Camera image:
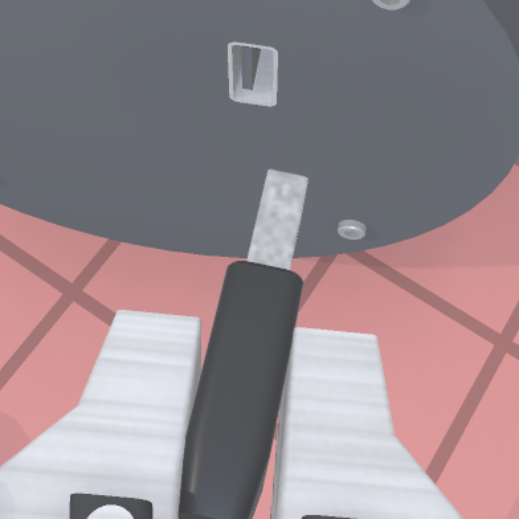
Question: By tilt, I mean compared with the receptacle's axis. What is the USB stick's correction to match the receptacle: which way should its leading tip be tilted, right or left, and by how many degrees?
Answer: Left, 2 degrees
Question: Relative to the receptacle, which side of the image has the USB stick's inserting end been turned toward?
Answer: Right
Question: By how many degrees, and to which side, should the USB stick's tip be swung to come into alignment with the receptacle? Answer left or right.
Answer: 2 degrees, left
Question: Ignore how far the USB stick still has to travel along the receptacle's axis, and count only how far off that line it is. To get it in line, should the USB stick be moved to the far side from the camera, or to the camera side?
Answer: To the far side from the camera, 4.5 mm.
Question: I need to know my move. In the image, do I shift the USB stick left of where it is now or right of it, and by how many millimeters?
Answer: Left of it, 6.5 mm
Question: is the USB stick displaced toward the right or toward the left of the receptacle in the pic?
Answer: toward the right
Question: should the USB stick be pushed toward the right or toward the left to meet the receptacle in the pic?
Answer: toward the left
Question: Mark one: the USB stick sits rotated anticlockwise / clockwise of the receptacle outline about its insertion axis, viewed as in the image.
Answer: clockwise
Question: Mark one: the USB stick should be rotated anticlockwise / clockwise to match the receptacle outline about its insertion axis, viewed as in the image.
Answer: anticlockwise
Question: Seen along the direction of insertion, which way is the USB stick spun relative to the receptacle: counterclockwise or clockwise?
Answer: It's spun clockwise.
